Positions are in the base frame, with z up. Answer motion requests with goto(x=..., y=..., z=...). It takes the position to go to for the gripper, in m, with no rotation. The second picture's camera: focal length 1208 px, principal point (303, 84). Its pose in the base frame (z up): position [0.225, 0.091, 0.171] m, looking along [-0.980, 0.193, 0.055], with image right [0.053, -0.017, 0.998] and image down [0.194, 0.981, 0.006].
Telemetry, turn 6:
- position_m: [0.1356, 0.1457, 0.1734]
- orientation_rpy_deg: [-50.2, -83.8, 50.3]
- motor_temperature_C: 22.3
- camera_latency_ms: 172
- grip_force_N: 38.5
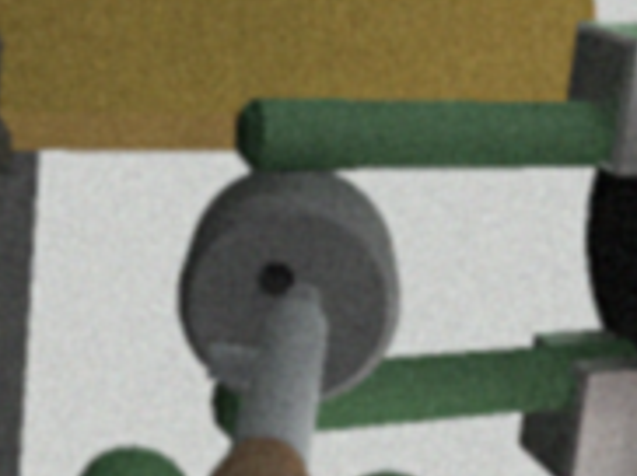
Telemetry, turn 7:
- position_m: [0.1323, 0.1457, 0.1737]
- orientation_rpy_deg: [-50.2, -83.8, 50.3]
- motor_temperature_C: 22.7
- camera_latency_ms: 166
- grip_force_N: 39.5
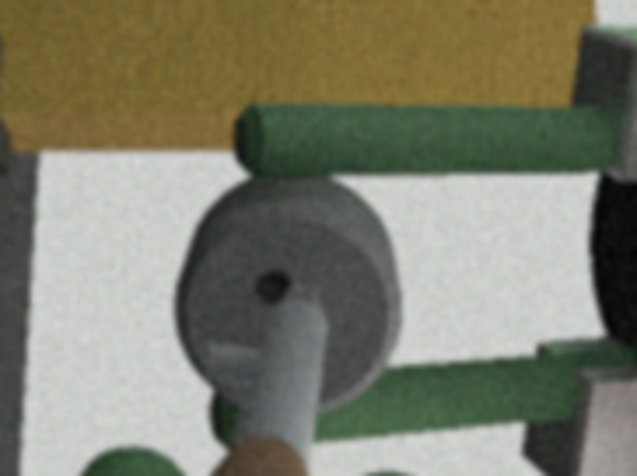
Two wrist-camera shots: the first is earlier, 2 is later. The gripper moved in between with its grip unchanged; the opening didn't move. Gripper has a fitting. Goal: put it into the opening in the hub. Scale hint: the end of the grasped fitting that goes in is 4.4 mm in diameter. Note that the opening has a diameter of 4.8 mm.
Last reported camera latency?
166 ms
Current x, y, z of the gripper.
[0.1323, 0.1457, 0.1737]
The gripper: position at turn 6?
[0.1356, 0.1457, 0.1734]
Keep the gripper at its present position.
goto(x=0.1323, y=0.1457, z=0.1737)
